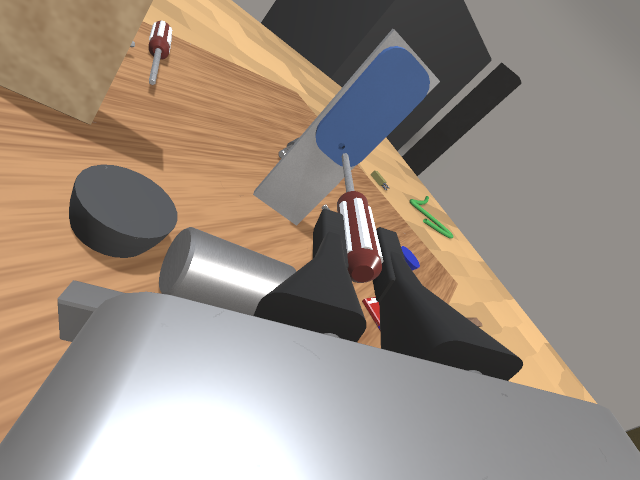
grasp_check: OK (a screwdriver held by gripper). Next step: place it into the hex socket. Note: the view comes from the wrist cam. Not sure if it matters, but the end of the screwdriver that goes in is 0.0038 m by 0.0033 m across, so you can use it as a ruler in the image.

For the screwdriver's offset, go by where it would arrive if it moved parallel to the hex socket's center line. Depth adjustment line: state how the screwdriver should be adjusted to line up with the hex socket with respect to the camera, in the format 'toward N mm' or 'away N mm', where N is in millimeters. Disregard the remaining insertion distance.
toward 4.0 mm

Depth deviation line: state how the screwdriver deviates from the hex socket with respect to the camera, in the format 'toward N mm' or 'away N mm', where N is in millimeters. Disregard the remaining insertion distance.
away 4.0 mm

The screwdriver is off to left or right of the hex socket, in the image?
Right

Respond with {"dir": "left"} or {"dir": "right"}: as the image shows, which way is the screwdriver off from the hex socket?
{"dir": "right"}
